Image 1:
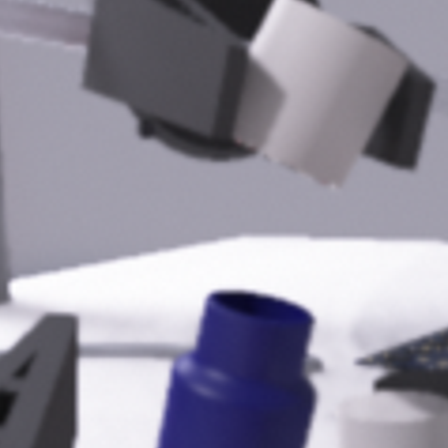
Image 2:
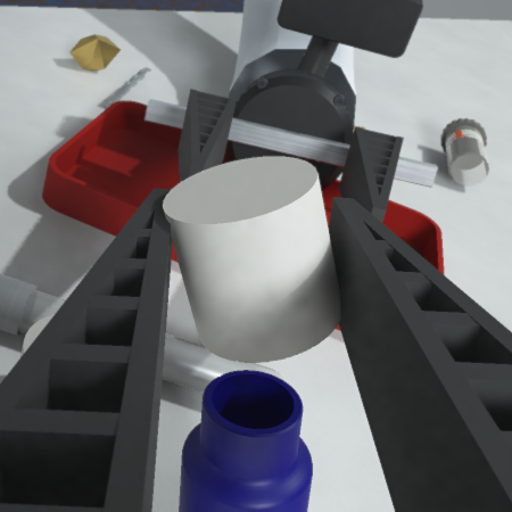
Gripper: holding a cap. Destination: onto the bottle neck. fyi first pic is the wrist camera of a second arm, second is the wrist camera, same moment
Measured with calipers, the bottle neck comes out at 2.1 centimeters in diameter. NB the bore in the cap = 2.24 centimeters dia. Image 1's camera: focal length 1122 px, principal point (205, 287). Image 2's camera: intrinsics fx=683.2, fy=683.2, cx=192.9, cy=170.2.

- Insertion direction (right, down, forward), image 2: [-0.05, 0.94, 0.35]
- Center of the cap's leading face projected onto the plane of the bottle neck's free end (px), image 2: (257, 432)
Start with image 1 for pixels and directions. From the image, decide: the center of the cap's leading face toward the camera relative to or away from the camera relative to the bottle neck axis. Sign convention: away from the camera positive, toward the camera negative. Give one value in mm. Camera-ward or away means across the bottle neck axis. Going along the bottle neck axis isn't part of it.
9.3
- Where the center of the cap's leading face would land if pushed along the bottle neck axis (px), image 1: (249, 290)
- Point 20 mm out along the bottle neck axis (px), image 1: (282, 200)
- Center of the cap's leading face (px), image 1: (277, 156)
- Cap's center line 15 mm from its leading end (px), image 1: (315, 83)
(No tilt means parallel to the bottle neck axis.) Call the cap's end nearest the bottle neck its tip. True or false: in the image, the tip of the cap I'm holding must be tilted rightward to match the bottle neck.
True
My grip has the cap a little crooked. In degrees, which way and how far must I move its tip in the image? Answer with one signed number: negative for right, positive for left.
-16°
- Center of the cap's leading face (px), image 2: (269, 317)
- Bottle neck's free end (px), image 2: (252, 400)
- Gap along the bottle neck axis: 26.2 mm
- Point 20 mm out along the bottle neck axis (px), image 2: (260, 317)
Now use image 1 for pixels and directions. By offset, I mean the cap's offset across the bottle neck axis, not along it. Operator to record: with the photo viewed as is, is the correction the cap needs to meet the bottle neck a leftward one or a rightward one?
Rightward
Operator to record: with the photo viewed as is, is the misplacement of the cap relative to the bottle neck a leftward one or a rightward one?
Leftward
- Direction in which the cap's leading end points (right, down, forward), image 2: [0.23, 0.91, 0.34]
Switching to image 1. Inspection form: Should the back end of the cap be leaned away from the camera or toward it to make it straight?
The back end should be leaned 4° toward the camera.
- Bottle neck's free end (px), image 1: (260, 305)
